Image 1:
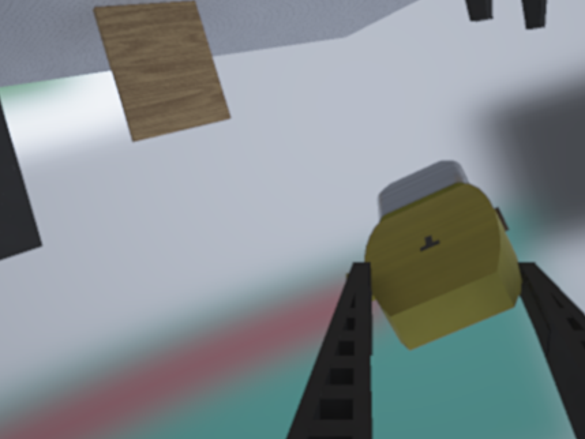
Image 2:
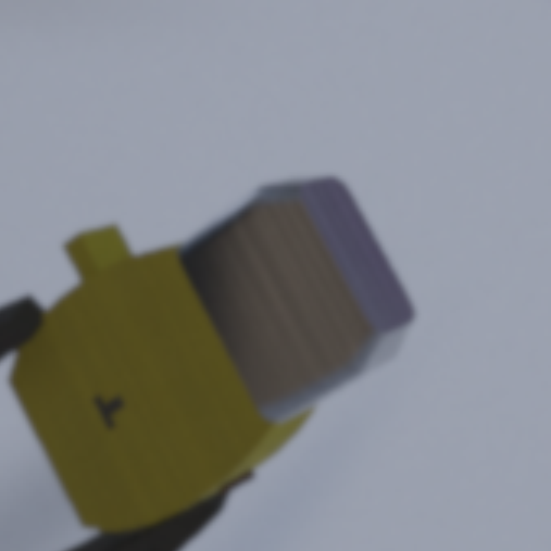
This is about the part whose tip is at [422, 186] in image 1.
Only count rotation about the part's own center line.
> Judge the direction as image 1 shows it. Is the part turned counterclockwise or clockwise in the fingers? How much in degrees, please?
counterclockwise, 27 deg
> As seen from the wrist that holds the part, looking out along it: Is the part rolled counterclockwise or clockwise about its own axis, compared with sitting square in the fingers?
counterclockwise
